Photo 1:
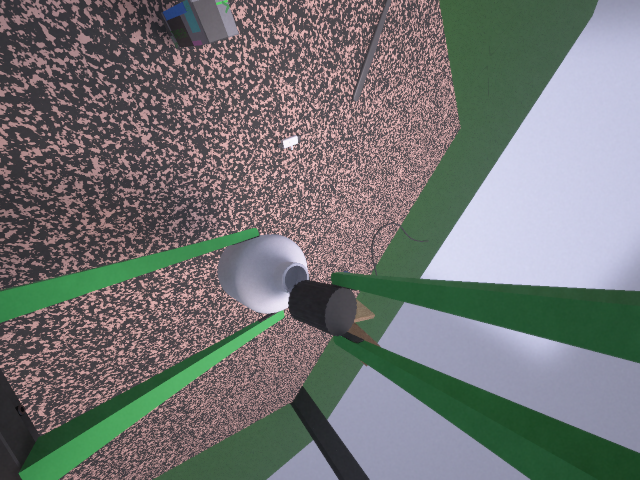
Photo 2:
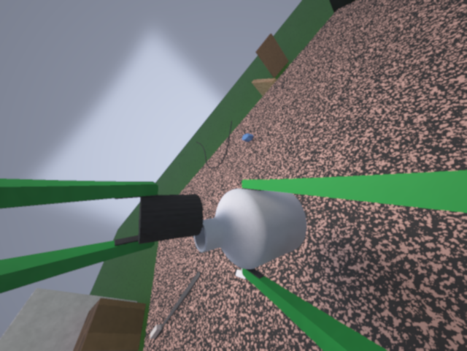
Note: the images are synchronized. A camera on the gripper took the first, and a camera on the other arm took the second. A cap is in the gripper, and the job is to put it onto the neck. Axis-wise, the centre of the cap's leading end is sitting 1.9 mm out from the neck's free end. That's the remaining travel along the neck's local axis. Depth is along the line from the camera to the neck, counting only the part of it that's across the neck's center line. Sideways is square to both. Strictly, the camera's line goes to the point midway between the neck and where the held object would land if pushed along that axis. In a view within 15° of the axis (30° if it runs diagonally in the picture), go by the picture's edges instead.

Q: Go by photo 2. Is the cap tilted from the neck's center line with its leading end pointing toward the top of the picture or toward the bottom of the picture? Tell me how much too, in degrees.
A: down, 4.1°
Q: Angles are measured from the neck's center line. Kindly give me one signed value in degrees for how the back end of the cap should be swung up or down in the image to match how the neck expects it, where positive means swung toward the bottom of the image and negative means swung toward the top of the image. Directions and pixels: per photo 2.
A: +4.1°
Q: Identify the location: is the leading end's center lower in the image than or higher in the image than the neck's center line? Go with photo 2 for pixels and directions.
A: higher
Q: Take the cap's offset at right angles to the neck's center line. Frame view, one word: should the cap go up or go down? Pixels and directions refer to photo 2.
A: down
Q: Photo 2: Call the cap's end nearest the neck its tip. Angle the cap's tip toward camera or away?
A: away
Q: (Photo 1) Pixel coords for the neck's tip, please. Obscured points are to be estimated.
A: (296, 278)
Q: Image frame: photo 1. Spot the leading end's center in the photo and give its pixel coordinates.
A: (304, 300)
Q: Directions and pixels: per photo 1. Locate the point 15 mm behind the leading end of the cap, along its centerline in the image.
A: (321, 305)
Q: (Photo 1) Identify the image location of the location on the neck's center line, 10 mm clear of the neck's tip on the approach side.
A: (305, 280)
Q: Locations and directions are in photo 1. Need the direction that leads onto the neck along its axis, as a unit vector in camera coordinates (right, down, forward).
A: [-0.60, 0.02, 0.80]
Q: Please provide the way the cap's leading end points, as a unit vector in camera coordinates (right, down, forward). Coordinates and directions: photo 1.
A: [-0.68, 0.00, 0.73]
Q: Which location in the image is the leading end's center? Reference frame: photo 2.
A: (196, 214)
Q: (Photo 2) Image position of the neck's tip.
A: (199, 236)
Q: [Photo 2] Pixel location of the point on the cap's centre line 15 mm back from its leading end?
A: (170, 216)
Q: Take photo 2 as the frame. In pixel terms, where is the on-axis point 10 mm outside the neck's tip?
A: (183, 240)
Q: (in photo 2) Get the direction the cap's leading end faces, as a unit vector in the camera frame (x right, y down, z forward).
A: [0.86, 0.04, 0.51]
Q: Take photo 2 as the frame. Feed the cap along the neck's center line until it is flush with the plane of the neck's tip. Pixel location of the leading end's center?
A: (199, 213)
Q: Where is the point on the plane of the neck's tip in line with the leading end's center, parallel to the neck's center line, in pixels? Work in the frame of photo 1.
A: (302, 299)
